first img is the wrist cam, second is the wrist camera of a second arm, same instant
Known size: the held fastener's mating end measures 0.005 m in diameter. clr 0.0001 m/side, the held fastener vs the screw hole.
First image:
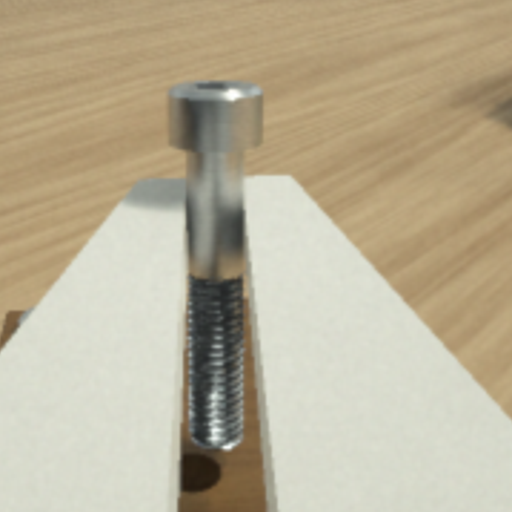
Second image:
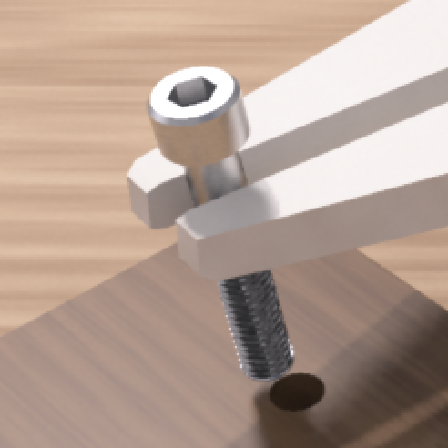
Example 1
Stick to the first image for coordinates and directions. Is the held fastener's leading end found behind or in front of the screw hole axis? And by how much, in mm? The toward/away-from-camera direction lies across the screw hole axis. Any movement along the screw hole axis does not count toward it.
behind, 1.4 mm
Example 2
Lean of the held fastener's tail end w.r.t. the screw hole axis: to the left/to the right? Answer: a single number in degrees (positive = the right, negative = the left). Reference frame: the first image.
0.8
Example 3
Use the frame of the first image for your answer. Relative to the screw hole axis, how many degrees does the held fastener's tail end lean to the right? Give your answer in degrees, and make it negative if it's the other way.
0.8
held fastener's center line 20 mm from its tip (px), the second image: (222, 199)
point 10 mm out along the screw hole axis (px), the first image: (189, 375)
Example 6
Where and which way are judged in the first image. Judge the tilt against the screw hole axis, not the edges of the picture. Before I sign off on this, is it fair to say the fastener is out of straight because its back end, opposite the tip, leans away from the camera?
Yes
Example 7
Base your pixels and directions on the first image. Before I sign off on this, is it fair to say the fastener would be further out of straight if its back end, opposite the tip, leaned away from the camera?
Yes
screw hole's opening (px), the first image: (192, 472)
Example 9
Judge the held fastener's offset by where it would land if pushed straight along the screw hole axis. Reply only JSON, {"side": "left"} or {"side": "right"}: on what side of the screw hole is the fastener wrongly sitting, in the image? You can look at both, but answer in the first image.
{"side": "right"}
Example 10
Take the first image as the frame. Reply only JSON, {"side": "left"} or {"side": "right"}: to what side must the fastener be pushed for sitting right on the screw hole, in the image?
{"side": "left"}
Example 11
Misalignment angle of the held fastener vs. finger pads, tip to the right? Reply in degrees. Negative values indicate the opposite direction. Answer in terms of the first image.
-1.1
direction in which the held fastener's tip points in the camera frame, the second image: [0.10, 0.76, 0.65]
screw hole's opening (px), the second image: (297, 391)
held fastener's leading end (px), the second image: (268, 364)
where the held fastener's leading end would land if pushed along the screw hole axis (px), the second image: (271, 386)
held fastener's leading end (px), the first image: (216, 436)
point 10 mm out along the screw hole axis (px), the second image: (286, 309)
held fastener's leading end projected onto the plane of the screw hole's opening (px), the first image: (216, 462)
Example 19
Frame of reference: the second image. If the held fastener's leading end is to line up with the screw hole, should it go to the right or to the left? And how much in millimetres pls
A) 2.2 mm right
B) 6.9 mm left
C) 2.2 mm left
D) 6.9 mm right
A
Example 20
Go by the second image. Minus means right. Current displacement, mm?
2.2 mm
